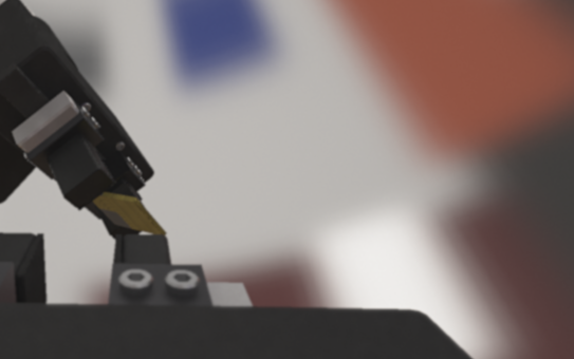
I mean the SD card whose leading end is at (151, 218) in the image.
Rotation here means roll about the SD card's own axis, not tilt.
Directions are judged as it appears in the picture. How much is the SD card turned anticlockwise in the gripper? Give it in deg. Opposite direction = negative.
-8
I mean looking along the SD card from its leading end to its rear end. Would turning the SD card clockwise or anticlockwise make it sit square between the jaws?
anticlockwise
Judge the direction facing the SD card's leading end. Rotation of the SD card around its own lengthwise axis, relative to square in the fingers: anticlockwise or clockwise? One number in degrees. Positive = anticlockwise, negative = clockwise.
-8
